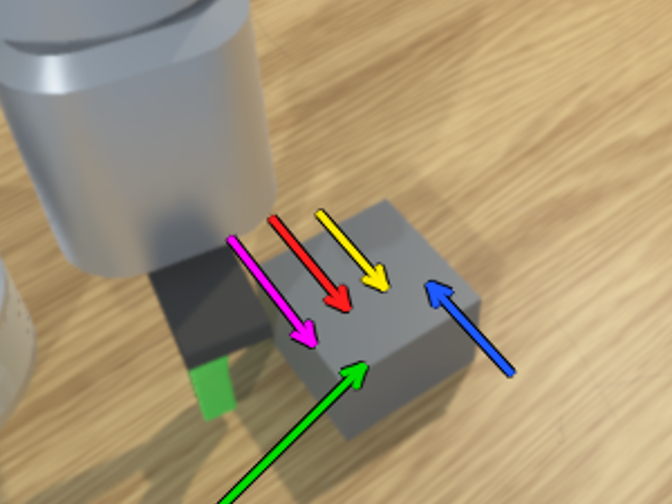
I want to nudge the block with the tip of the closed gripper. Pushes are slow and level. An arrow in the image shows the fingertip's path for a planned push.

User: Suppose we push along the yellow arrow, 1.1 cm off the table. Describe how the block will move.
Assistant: It slides, and turns clockwise by about 25° (seen from above).
